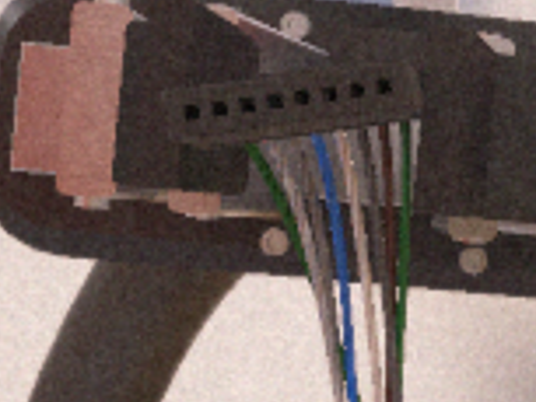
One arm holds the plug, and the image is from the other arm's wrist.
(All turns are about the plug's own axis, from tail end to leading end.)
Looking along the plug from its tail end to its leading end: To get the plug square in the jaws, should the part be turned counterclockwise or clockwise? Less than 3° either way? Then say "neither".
Counterclockwise
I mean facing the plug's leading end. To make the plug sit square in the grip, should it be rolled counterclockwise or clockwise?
Clockwise
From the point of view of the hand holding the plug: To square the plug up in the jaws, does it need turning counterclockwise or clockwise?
Counterclockwise
